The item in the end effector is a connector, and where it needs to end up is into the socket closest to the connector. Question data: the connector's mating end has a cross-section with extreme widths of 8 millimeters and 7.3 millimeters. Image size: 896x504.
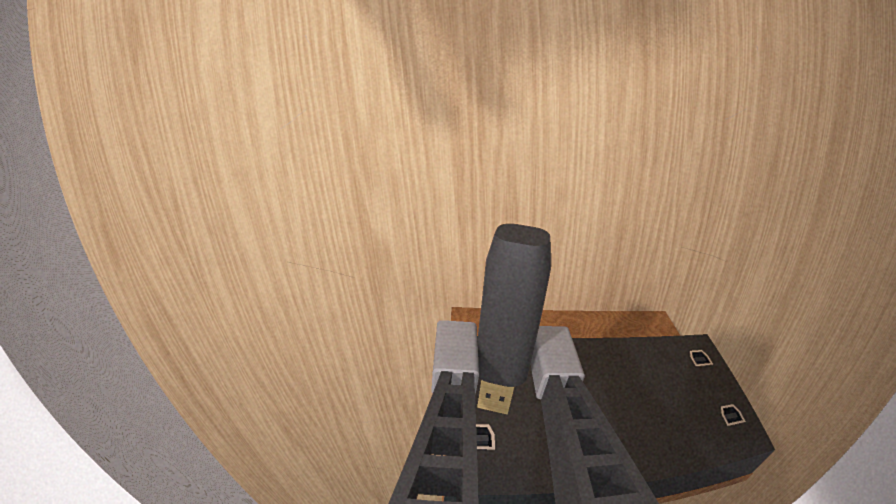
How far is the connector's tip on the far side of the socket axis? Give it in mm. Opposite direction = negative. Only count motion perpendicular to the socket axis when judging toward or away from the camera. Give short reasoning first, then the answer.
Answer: Tip at (495, 401), socket at (478, 436)
Gap along the axis ≈ 21.7 mm
Pushed straight in, it lands at (485, 443)
Its miss has a component of 5.9 px closer to the camera
Scale that way ≈ 2.66 px/mm
Offset = 5.9 / 2.66 = 2.2 mm
=> -2.2
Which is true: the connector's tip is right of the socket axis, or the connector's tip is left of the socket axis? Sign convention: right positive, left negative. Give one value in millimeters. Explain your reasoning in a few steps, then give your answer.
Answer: Tip at (495, 401), socket at (478, 436)
Gap along the axis ≈ 21.7 mm
Pushed straight in, it lands at (485, 443)
Its miss has a component of 8.9 px right
Scale that way ≈ 3.26 px/mm
Offset = 8.9 / 3.26 = 2.7 mm
=> 2.7
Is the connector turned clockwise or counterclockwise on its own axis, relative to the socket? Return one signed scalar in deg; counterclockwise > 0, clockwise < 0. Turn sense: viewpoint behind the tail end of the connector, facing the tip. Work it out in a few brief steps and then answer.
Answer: Across its tip, its midline runs from (480, 398) to (510, 404)
Matched to the socket, that would run from (480, 401) to (510, 401)
So it's rolled about 16° clockwise
=> -16
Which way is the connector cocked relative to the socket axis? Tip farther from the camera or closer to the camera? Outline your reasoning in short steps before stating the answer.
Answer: Tip at (495, 401)
30 mm back along its center line: (511, 310)
If it were straight, that would be at (512, 314)
The difference has a component of 3.9 px farther from the camera
At about 2.86 px/mm, that's 3.9 / 2.86 = 1.4 mm
Its tail end leans asin(1.4 / 30) = 3° that way, so its tip points closer to the camera
=> closer
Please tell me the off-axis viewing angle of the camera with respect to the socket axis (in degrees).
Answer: 33
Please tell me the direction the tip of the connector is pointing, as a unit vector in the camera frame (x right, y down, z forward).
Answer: [-0.02, 0.89, 0.45]
